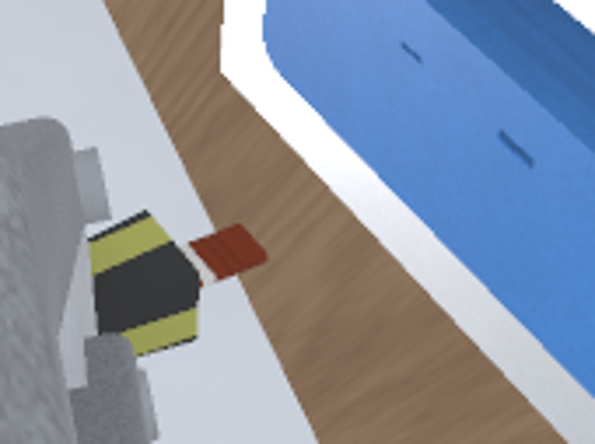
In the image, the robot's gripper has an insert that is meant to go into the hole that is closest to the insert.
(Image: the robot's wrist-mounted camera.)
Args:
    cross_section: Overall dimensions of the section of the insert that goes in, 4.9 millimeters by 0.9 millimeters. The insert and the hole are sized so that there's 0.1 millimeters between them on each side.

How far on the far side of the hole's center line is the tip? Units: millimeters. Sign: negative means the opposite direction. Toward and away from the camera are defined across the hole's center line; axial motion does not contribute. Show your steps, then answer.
Tip at (254, 242), hole at (514, 149)
Gap along the axis ≈ 28.2 mm
Pushed straight in, it lands at (507, 142)
Its miss has a component of 4.4 px away from the camera
Scale that way ≈ 5.97 px/mm
Offset = 4.4 / 5.97 = 0.7 mm
So: 0.7
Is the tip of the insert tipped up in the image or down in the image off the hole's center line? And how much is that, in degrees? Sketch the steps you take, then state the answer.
Tip at (254, 242)
10 mm back along its center line: (156, 280)
If it were straight, that would be at (156, 280)
The difference has a component of 0.0 px down in the image
At about 11.64 px/mm, that's 0.0 / 11.64 = 0.0 mm
Its back end leans asin(0.0 / 10) = 0° that way
So: 0 degrees
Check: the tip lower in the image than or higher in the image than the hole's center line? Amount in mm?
0.9 mm higher
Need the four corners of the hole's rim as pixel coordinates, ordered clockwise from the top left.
(498, 129), (533, 161), (531, 169), (497, 137)
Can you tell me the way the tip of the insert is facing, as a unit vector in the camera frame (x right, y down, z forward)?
[0.87, -0.31, 0.38]
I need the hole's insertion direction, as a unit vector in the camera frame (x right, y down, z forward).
[0.87, -0.31, 0.38]
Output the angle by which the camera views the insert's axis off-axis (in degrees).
65
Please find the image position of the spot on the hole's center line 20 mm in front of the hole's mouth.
(338, 219)
